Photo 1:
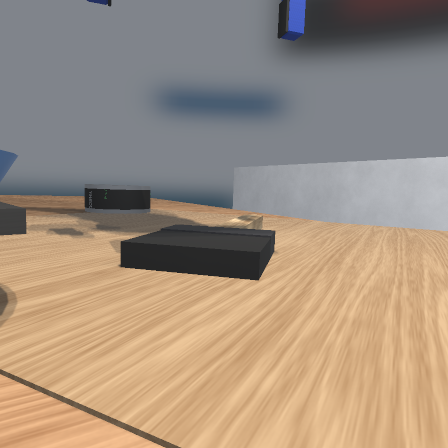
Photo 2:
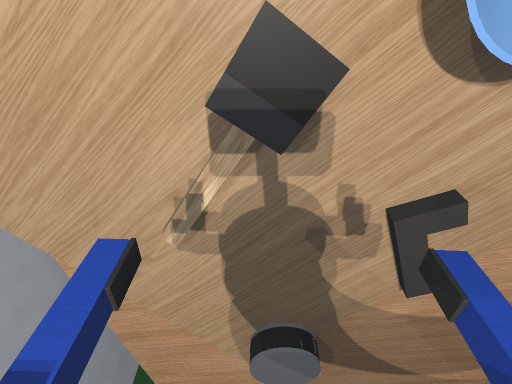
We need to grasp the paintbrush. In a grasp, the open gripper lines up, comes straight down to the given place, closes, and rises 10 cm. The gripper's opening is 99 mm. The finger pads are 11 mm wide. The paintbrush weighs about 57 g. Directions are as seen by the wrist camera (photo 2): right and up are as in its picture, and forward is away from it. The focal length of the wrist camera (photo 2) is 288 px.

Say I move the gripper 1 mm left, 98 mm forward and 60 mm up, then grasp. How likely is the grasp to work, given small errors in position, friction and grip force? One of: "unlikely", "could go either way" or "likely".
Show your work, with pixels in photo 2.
Open fingertips: (195, 133) and (338, 138)
Their height above the table: 16 mm
Way in: clear.
Between the pads: nothing. They close 3 mm short of it.
Answer: unlikely

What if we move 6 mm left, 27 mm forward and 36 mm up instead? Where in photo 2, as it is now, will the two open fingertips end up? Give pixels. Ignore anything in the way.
(151, 154) and (374, 162)

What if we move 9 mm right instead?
(164, 248) and (447, 257)

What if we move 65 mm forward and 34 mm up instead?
(185, 167) and (357, 173)
